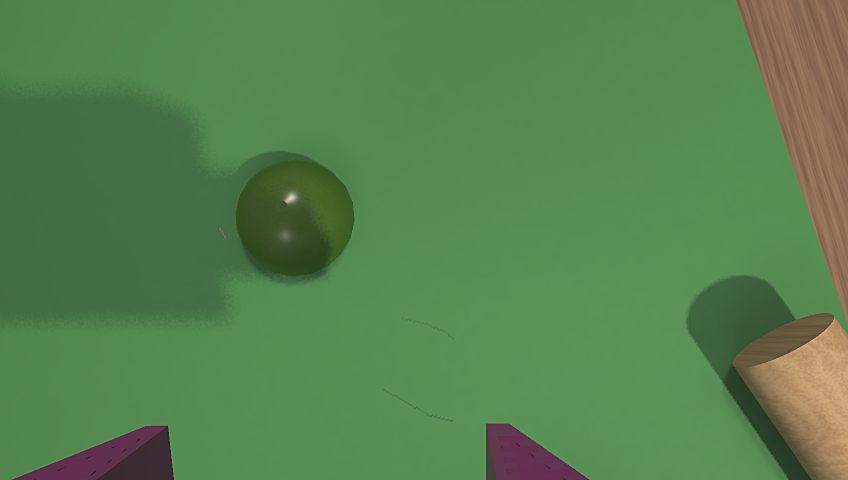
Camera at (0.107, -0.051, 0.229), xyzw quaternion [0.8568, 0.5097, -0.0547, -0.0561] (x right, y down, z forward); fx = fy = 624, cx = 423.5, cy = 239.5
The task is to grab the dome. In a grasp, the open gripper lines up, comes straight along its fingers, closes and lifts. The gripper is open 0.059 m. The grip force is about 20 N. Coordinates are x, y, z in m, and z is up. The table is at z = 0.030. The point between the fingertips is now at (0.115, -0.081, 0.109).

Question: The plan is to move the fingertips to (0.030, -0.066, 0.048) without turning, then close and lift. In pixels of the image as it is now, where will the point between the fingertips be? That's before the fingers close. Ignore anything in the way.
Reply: (282, 134)

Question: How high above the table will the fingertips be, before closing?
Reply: 0.018 m

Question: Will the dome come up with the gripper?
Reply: No.
